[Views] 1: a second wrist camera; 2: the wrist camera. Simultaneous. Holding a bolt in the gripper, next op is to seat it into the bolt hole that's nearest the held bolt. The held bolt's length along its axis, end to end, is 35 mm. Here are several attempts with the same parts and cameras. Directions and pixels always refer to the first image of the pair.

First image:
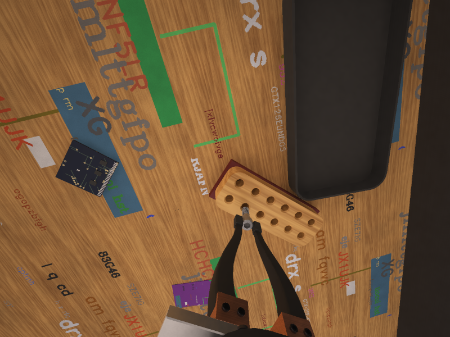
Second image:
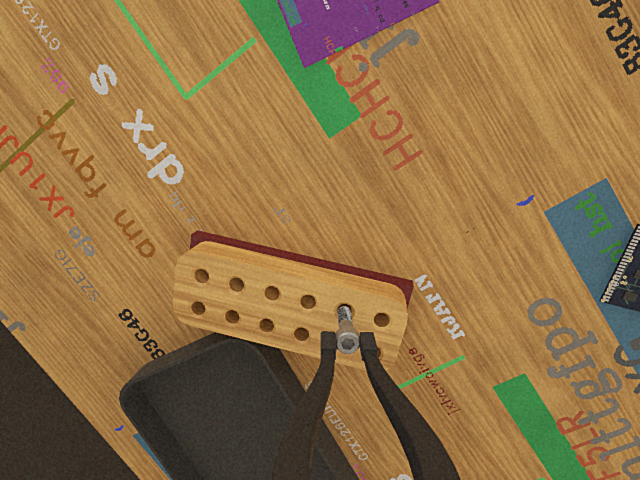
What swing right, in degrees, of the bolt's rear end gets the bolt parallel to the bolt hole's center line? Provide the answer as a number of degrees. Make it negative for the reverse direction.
6

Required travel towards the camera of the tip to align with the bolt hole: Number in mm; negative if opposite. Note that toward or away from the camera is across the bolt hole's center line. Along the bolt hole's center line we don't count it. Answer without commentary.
1

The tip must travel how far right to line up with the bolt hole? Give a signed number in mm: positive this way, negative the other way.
1

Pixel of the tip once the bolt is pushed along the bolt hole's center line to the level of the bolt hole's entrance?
x=244, y=208

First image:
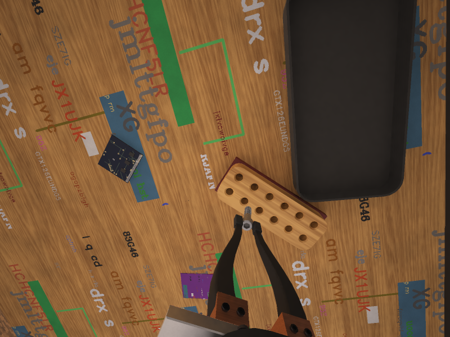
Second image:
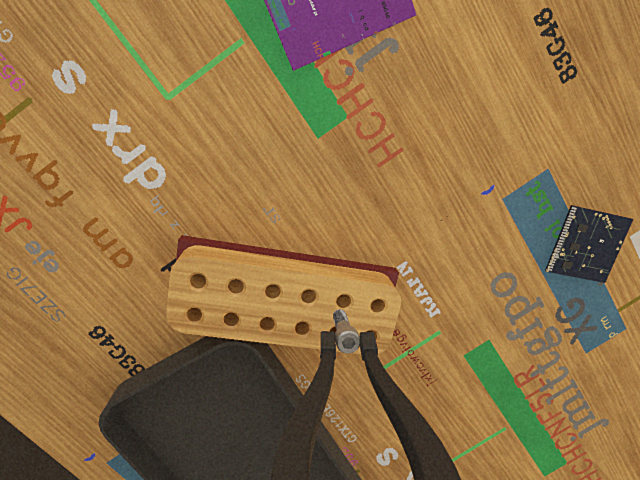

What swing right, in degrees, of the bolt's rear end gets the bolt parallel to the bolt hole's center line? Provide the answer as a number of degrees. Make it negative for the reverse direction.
1

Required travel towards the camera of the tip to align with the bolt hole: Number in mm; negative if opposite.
2

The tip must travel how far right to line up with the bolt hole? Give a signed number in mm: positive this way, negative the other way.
-5

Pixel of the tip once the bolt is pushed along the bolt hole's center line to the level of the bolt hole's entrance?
x=248, y=203
